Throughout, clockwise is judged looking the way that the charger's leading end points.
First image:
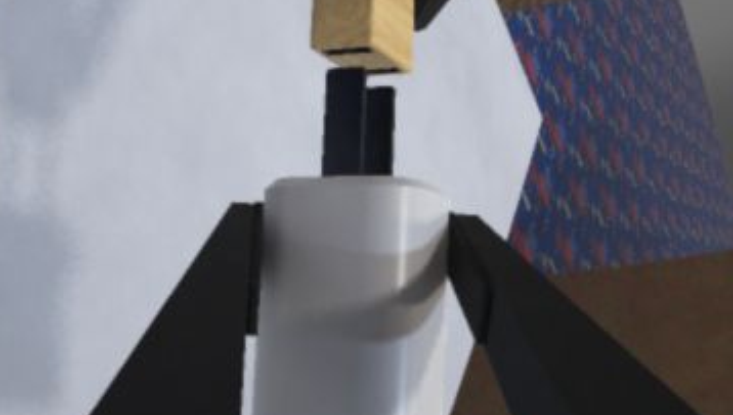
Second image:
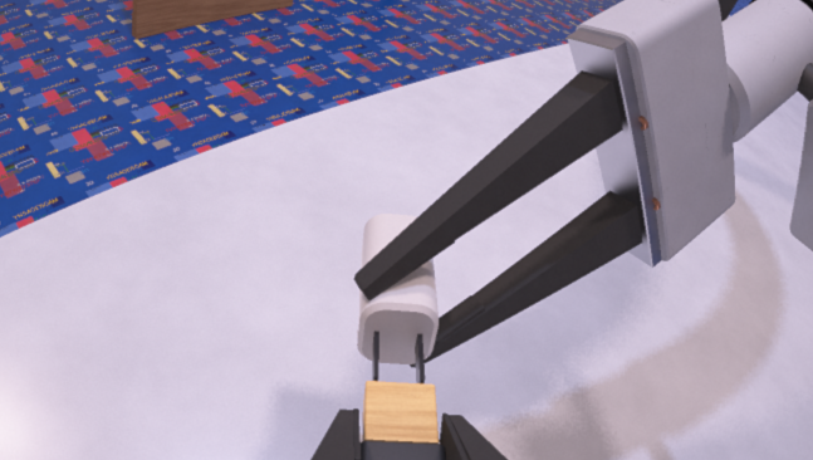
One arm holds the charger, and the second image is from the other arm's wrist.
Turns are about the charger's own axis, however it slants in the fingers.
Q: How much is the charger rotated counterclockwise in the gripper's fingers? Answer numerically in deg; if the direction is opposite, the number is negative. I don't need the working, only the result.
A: +29
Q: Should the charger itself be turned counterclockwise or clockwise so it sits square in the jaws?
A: clockwise
